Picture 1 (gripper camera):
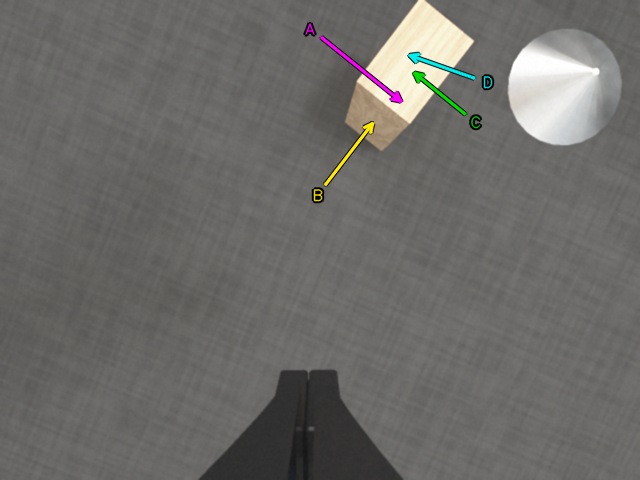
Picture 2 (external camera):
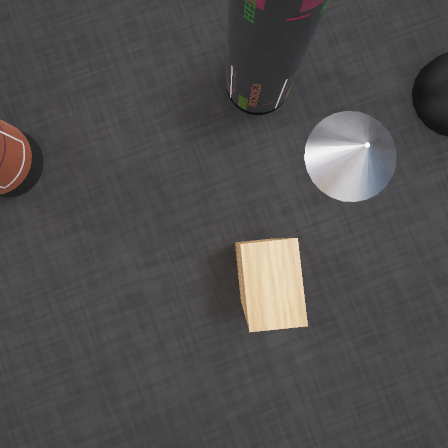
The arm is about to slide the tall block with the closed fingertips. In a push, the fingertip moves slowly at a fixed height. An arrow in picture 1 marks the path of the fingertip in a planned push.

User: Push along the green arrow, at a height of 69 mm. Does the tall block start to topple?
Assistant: Yes.
